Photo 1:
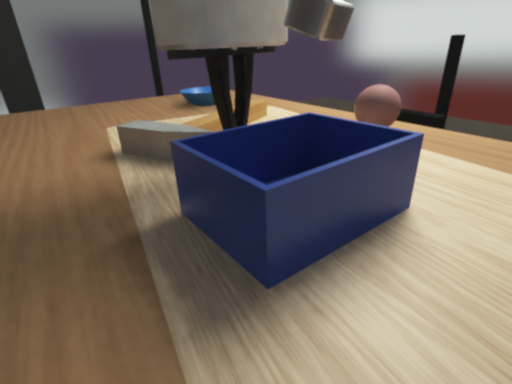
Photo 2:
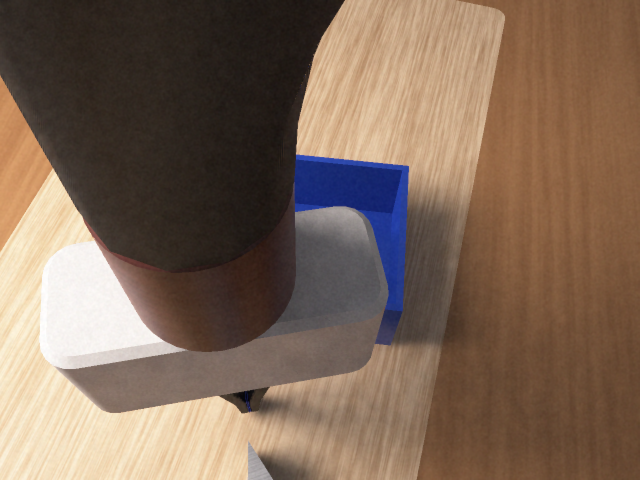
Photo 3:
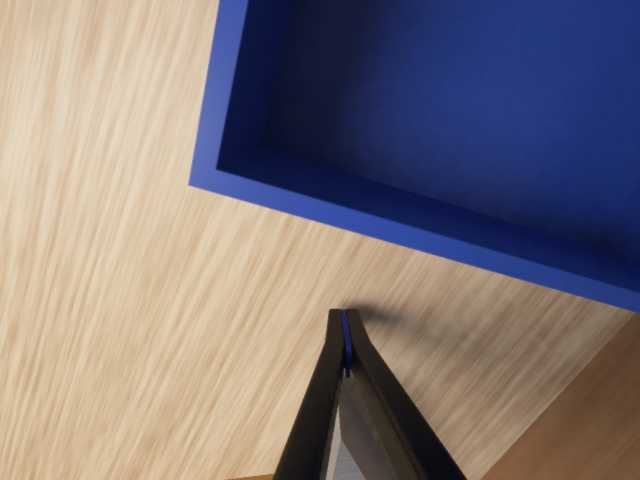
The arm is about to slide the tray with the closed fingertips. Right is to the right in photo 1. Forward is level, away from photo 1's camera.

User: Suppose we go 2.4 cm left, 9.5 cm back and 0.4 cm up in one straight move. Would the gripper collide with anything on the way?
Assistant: Yes.
